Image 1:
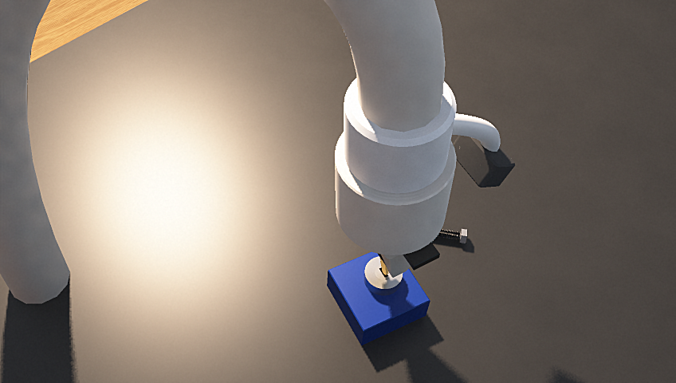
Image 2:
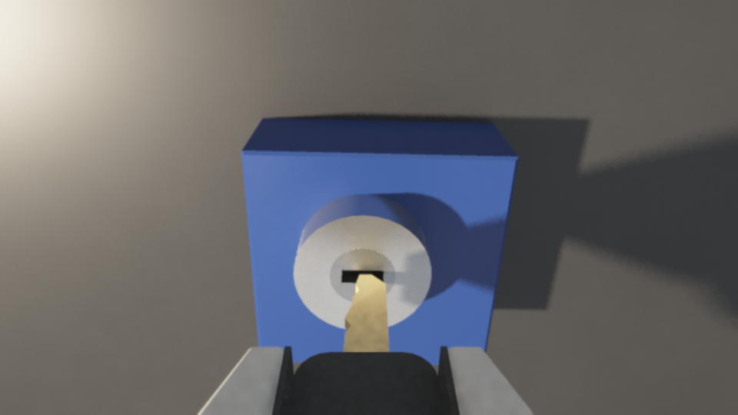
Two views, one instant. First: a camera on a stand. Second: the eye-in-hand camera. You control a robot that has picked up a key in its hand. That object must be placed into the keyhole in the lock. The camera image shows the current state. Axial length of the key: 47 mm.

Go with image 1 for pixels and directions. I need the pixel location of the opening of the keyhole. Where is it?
(383, 272)
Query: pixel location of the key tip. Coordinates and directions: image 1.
(384, 271)
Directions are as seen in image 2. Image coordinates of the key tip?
(365, 279)
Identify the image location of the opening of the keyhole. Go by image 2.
(362, 276)
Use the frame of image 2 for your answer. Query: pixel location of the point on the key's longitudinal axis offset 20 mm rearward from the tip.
(365, 351)
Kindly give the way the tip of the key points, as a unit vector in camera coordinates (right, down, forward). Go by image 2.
[0.00, -0.56, 0.83]
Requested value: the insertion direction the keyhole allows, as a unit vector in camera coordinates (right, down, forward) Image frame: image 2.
[0.00, -0.44, 0.90]
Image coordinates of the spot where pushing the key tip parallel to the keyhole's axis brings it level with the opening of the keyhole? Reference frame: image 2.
(365, 275)
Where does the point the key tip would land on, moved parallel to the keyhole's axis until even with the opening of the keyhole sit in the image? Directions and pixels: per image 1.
(384, 272)
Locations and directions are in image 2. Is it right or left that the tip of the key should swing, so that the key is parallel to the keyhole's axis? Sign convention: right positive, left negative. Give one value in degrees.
0
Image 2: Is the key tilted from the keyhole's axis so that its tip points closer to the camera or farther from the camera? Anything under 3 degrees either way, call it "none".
closer
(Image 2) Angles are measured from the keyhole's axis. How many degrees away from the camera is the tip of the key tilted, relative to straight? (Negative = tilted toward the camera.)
-8°
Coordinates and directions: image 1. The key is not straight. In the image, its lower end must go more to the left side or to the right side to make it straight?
left
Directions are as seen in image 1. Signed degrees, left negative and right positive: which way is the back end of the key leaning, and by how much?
-6°
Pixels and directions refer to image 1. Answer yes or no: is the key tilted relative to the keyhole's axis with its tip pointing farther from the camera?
yes
